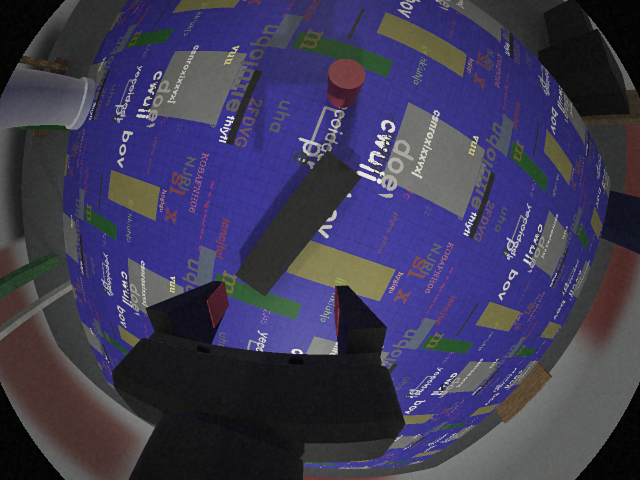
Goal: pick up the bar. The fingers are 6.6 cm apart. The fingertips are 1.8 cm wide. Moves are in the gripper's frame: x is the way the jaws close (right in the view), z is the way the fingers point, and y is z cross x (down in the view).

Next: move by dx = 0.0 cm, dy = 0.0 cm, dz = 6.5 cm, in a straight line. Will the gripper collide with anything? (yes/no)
no

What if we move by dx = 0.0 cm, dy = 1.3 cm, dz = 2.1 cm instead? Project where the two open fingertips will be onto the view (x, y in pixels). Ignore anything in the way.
(240, 296) and (332, 299)

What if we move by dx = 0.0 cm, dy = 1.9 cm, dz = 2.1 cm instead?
(241, 302) and (331, 306)
